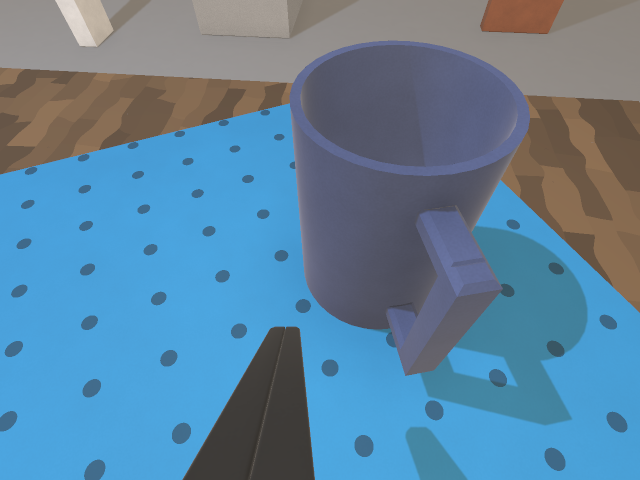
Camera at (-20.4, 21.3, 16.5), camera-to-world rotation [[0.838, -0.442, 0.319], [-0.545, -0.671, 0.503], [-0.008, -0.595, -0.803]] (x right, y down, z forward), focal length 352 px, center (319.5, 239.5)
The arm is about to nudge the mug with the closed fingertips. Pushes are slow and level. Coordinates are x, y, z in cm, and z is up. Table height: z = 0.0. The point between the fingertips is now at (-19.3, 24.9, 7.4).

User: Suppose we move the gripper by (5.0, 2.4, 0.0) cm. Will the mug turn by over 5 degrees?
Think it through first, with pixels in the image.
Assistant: The push goes from (285, 333) to (376, 202).
In the image, it goes mostly up.
The center of mass is at (386, 222). Projected to the push's height, it's at (397, 172).
The push's line passes through the center of mass.
Pushing up, through the center of mass, slides it with almost no turn.
Answer: No

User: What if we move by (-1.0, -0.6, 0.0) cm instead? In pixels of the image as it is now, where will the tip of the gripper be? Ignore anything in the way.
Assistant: (264, 373)

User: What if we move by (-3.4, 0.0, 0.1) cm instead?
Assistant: (158, 408)
